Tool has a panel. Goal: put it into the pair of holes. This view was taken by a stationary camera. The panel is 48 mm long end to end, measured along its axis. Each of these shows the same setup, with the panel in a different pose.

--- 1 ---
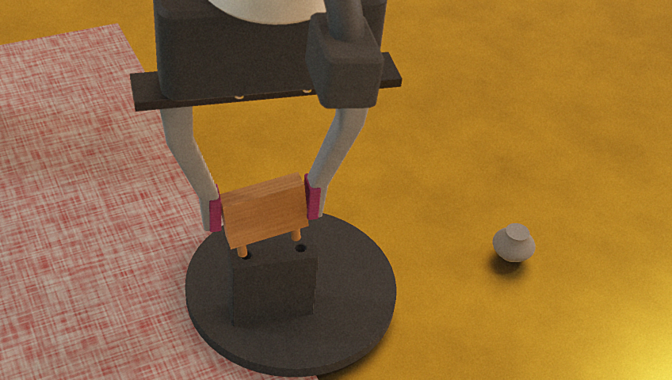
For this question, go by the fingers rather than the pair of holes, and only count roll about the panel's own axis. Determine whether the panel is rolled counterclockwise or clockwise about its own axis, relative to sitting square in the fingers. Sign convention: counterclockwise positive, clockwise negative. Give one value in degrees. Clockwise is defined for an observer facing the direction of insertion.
+5
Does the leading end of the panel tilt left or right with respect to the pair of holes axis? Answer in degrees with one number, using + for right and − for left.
+8
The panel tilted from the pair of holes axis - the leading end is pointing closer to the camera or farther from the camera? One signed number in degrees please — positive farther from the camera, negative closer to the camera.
+2

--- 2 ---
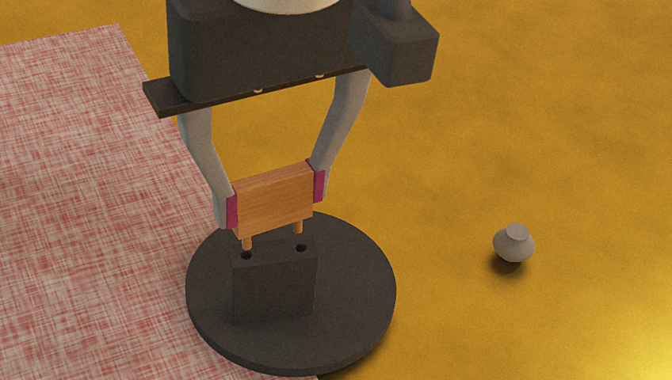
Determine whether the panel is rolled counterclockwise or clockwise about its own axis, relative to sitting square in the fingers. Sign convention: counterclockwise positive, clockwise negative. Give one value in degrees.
0
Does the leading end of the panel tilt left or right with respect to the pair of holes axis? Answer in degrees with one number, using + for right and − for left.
+3
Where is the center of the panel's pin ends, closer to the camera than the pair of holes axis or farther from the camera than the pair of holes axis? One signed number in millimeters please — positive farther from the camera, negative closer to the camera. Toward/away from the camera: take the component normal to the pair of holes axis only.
+5
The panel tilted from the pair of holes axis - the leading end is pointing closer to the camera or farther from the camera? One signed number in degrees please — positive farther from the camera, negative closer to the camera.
-3

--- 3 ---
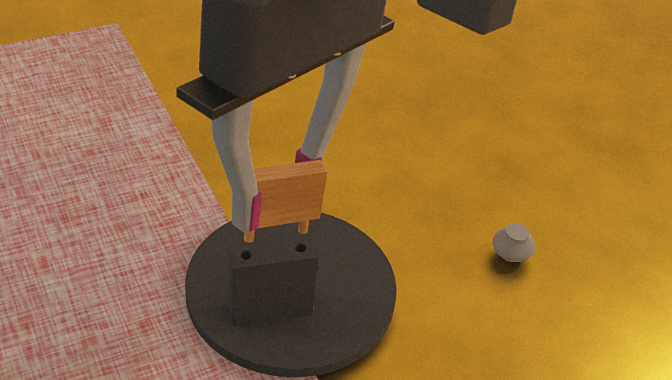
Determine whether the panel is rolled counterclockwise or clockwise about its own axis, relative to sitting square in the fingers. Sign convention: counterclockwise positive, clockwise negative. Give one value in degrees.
-28
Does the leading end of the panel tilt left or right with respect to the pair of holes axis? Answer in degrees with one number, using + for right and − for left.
-3
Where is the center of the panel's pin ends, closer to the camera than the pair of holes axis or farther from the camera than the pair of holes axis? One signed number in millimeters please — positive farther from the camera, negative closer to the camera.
-4
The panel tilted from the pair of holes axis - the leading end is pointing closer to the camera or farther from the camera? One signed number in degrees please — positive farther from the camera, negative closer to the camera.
-4

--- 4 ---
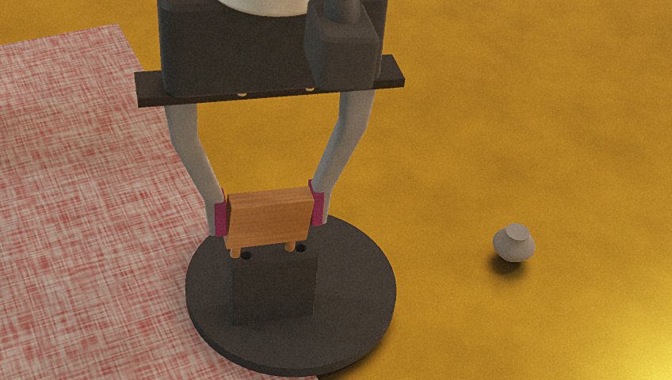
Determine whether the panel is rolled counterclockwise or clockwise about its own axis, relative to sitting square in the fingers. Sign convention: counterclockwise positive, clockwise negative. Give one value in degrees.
+3
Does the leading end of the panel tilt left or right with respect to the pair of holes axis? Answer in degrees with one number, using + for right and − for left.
-4
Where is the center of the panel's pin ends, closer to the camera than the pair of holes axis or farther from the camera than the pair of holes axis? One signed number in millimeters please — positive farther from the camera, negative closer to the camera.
-4
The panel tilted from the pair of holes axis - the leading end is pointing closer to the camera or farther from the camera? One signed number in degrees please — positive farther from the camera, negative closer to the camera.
+4

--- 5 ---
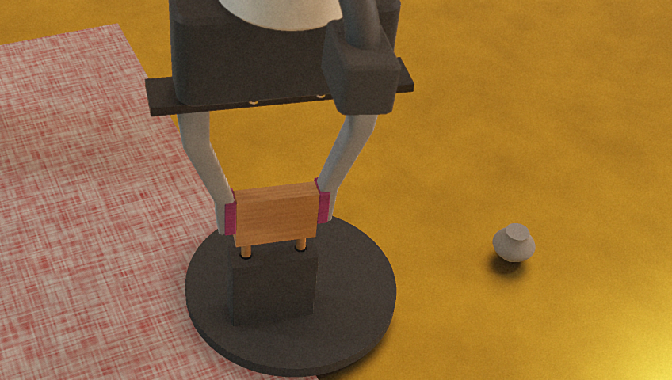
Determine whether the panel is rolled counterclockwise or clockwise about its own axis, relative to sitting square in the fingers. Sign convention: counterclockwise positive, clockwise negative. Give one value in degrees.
0
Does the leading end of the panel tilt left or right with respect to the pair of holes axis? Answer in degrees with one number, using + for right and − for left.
0
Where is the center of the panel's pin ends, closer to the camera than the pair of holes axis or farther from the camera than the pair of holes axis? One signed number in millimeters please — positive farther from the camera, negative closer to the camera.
0
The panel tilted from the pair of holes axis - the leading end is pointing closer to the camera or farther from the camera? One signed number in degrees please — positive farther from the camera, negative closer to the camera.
0

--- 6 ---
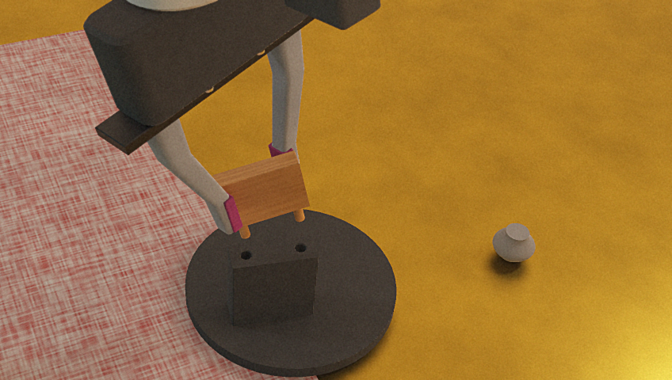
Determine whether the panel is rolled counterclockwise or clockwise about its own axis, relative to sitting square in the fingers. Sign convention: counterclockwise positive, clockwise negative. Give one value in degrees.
-31
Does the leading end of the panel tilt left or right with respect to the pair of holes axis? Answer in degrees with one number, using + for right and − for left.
+13
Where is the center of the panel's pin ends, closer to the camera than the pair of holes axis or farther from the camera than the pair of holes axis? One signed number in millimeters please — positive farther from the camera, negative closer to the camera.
+2
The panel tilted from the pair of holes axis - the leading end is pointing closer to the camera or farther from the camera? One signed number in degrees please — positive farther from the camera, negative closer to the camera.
+2

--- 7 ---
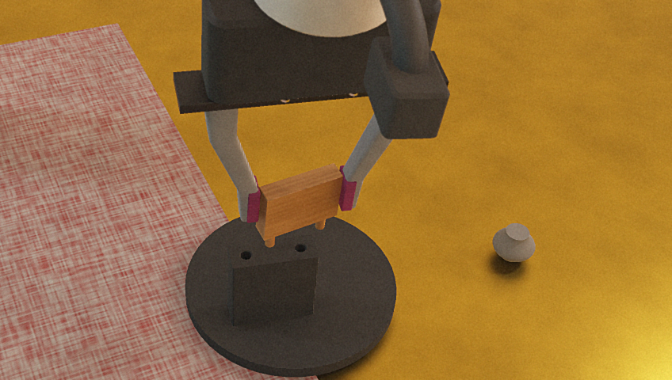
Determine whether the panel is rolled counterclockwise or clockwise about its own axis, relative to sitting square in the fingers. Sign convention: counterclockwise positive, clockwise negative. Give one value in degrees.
+14
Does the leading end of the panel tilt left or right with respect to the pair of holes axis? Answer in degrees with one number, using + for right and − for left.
-2
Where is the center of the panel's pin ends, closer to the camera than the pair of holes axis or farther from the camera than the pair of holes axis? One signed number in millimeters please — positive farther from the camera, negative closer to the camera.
+3
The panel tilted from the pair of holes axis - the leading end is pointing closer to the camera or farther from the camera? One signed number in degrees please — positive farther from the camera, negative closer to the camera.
+6

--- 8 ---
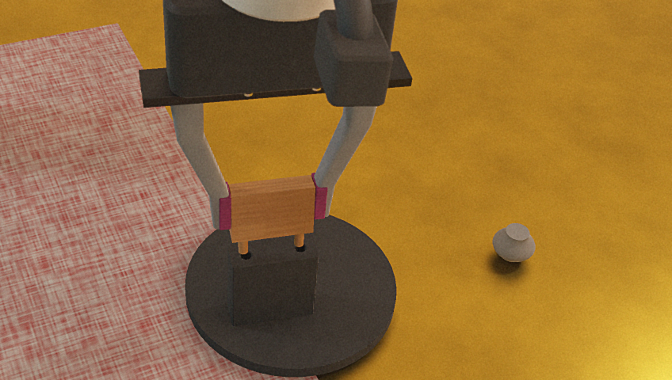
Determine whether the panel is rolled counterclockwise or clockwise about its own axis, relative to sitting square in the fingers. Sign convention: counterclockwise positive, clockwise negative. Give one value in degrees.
0
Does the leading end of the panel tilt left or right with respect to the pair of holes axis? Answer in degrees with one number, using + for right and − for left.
+2
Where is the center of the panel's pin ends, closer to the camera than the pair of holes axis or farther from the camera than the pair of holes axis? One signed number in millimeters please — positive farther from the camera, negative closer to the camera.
-4
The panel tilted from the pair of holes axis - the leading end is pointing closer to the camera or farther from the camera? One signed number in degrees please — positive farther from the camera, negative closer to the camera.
-3
